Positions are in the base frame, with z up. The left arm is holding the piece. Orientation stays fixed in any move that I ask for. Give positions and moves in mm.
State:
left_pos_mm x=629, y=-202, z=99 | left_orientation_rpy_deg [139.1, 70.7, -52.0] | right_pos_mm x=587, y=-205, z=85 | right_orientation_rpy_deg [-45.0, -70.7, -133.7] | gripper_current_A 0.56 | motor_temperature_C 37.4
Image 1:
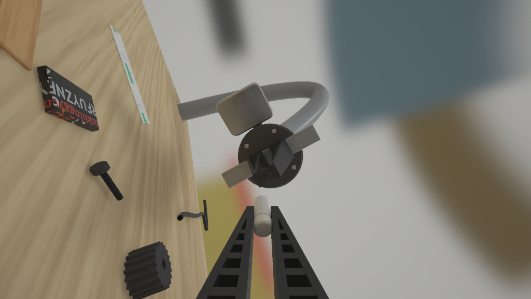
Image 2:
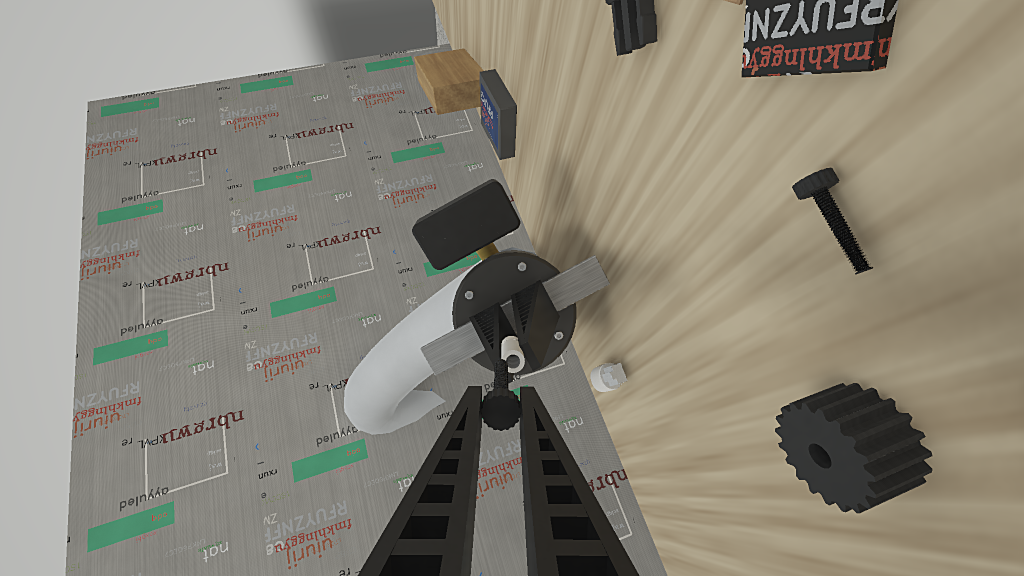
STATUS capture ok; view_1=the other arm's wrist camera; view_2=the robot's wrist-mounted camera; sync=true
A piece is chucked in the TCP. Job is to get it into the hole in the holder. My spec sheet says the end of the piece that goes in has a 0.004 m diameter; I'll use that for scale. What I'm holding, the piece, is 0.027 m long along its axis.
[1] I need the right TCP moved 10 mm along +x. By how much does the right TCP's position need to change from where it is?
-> x=10, y=0, z=0
